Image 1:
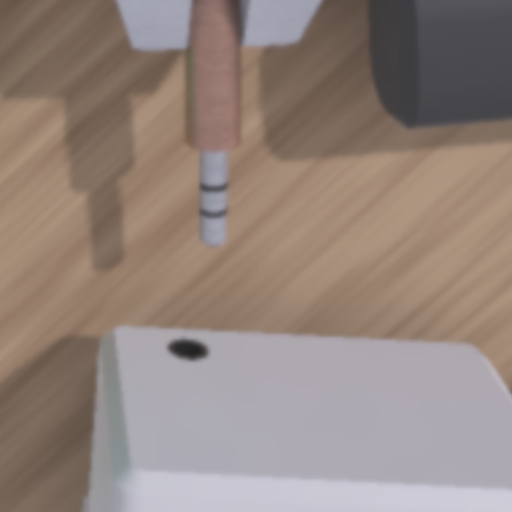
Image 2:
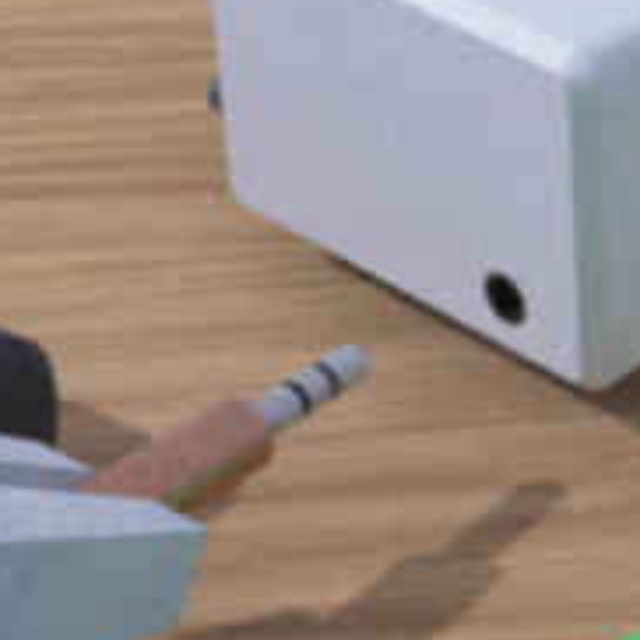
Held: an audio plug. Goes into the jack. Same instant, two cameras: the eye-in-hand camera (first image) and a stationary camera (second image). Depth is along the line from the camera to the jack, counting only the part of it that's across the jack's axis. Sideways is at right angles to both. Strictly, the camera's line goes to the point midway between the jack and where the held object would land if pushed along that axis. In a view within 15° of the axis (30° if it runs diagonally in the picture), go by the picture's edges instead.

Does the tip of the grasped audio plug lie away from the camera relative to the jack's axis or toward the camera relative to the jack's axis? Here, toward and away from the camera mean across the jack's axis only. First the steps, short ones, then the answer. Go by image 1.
Image 1: tip at (213, 241), jack at (188, 349)
Image 2: tip at (358, 359), jack at (505, 298)
Let g be the gap along the axis, d the offset away from image 1's camera, and s the offset to the right in image 1
s ≈ 1.9 mm
In image 1 it looks 13.7 mm out along the axis: 0.88 g + 0.48 d = 13.7
In image 2 it looks -2.1 mm across the axis (down is positive): 0.62 d - 0.79 s = -2.1
Solving: g = 16.1 mm, d = -1.0 mm
Answer: toward

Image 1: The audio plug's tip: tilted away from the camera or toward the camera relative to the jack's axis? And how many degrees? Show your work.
If it were straight, the audio plug would be seen about 66° from end-on
It's seen about 63° from end-on
Its rear end leans 66 - 63 = 3° toward the camera, so its tip points away from the camera
Answer: away, 3°

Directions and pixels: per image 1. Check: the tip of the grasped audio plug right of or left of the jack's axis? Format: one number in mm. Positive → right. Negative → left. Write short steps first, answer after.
Tip at (213, 241), jack at (188, 349)
Gap along the axis ≈ 16.1 mm
Pushed straight in, it lands at (202, 354)
Its miss has a component of 14.9 px right
Scale that way ≈ 7.7 px/mm
Offset = 14.9 / 7.7 = 1.9 mm
Answer: 1.9

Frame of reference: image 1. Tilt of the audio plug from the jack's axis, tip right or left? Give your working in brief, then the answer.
Tip at (213, 241)
30 mm back along its center line: (212, 19)
If it were straight, that would be at (233, 16)
The difference has a component of 20.9 px left
At about 8.31 px/mm, that's 20.9 / 8.31 = 2.5 mm
Its rear end leans asin(2.5 / 30) = 5° that way, so its tip points right
Answer: right
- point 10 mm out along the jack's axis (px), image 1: (194, 280)
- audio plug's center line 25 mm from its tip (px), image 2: (147, 493)
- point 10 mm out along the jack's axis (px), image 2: (424, 347)
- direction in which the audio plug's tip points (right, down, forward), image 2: [0.54, -0.33, 0.77]
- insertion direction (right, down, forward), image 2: [0.62, -0.34, 0.71]
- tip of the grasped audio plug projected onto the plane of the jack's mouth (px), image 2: (491, 280)
